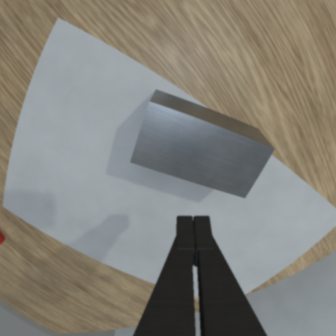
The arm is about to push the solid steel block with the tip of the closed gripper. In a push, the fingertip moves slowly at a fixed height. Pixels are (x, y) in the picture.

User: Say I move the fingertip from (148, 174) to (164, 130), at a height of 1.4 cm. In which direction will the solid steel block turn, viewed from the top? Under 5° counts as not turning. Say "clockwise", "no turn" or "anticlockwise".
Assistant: clockwise
